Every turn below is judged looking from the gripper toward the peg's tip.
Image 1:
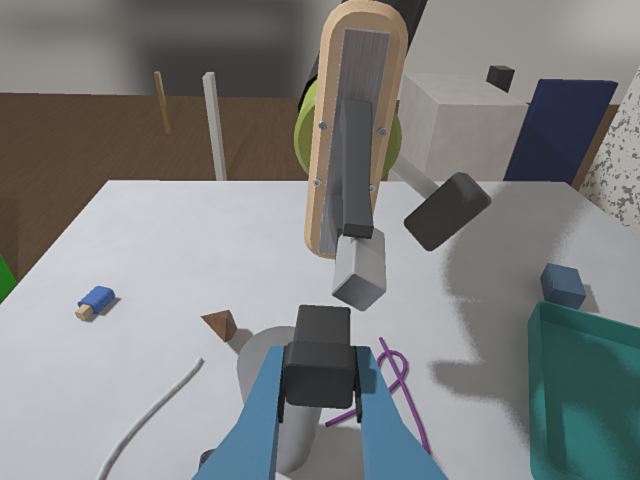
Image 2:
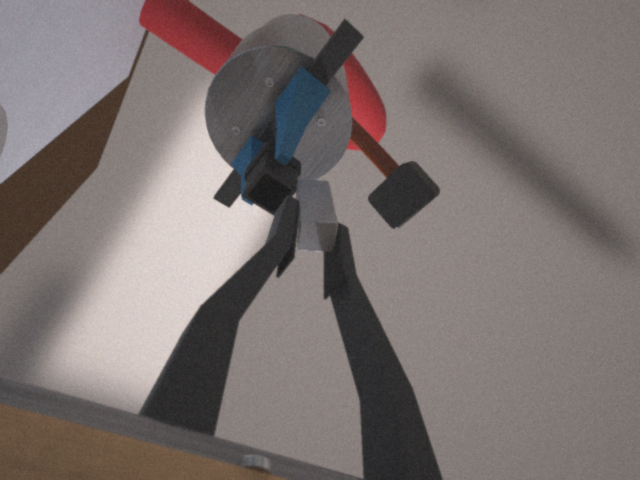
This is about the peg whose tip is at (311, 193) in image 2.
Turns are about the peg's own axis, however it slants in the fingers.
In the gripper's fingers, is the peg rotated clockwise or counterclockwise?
counterclockwise
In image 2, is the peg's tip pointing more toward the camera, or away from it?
away
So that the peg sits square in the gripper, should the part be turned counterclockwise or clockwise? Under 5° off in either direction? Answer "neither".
clockwise
